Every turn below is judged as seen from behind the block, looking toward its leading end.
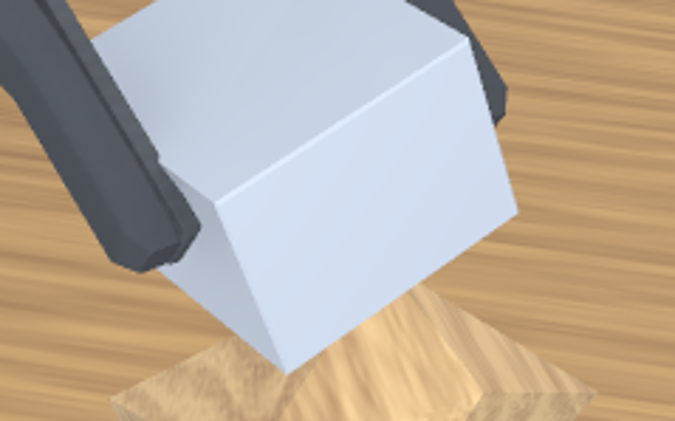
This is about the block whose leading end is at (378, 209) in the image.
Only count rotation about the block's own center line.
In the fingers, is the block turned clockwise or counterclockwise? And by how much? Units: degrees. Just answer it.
Clockwise, 16 degrees
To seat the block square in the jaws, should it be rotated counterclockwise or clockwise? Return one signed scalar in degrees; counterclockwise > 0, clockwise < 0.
16
